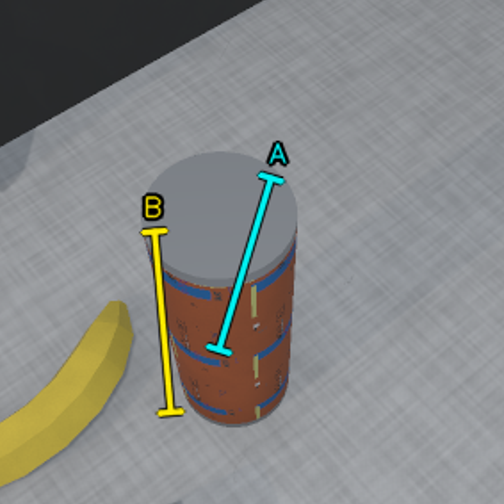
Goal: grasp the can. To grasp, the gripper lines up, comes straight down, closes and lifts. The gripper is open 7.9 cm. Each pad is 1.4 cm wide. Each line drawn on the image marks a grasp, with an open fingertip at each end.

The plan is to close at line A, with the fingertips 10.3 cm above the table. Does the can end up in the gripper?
Yes.
